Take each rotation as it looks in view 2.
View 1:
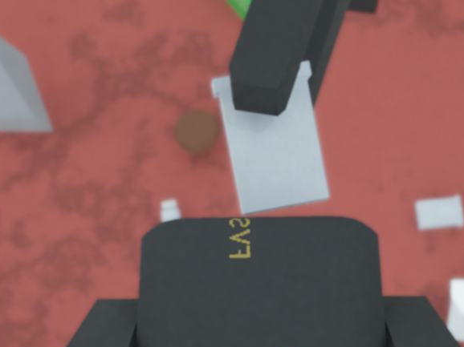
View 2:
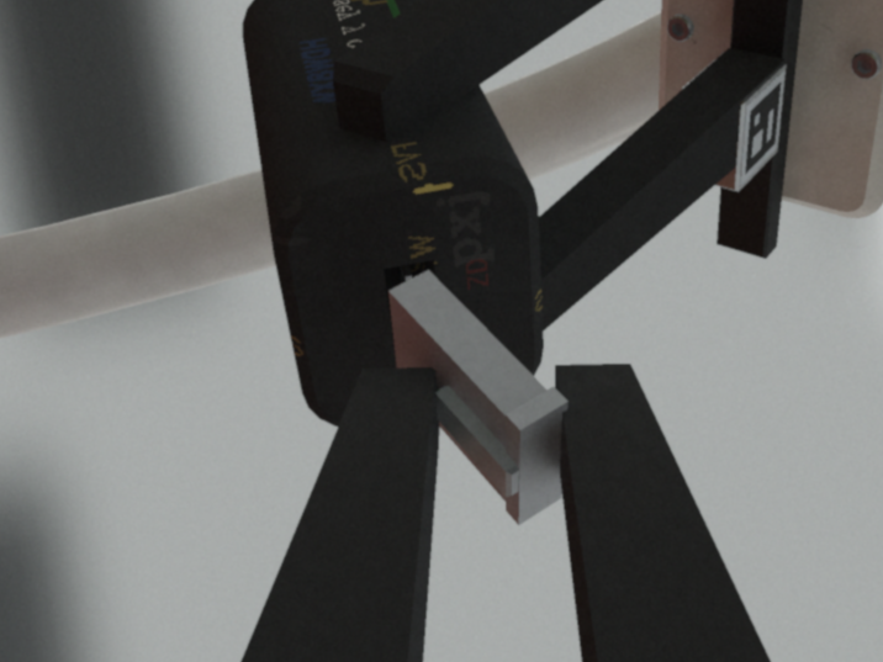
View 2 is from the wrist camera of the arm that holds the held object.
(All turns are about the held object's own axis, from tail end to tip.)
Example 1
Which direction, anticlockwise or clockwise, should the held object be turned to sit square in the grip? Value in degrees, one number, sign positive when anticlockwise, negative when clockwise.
1
